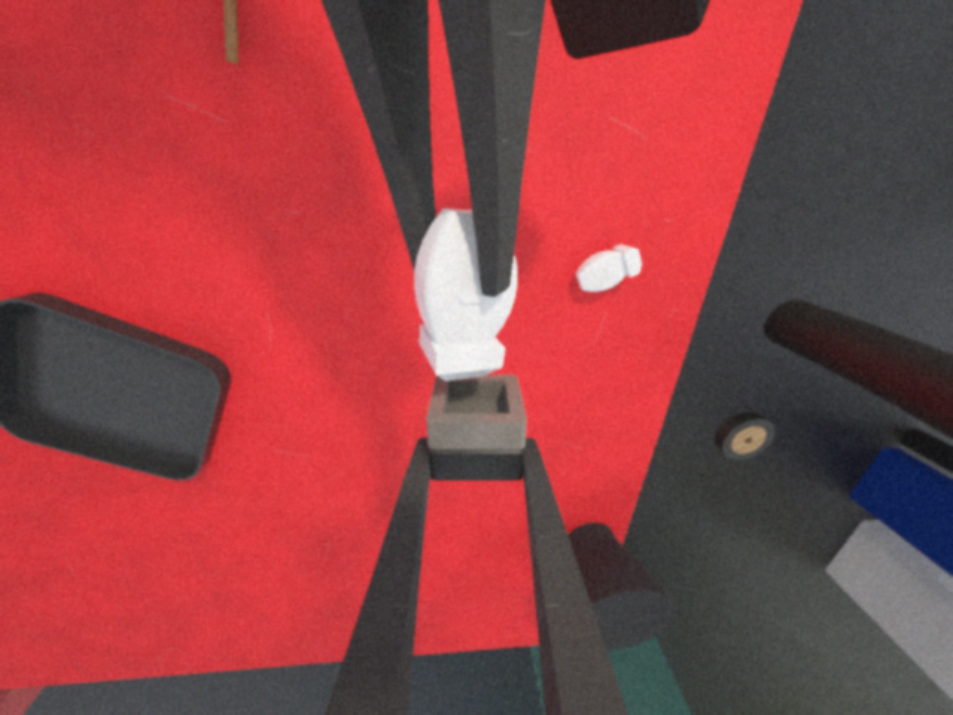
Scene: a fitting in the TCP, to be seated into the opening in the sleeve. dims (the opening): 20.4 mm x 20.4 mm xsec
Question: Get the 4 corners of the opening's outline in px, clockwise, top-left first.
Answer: x=447, y=380, x=505, y=380, x=510, y=413, x=442, y=413
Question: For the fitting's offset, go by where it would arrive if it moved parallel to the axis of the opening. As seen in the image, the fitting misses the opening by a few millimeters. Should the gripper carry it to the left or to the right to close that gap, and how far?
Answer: To the right, 6 mm
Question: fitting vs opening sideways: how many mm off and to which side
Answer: 6 mm, left
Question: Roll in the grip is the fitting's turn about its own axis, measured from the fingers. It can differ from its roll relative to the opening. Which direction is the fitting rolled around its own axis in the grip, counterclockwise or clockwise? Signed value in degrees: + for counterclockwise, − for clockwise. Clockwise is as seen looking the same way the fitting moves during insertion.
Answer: -29
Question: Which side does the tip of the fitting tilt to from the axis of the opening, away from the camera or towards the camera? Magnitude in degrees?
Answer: Away, 3°
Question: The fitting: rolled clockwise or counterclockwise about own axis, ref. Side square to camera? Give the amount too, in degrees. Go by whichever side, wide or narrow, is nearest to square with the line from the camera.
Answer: Counterclockwise, 21°
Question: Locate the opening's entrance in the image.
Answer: x=476, y=395
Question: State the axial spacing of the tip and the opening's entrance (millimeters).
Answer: 10 mm
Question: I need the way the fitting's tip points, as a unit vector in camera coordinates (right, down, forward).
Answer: [-0.10, 0.88, 0.46]
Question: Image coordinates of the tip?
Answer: x=457, y=368
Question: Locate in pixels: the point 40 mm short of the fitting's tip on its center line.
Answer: x=469, y=238
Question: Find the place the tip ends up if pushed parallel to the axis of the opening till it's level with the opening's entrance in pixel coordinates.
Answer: x=458, y=395
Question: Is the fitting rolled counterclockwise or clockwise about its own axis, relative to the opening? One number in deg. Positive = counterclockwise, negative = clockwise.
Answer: 22
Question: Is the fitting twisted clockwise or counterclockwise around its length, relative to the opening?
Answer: Counterclockwise
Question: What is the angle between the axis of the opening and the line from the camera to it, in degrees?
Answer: 59°
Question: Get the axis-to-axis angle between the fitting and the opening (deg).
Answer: 6°
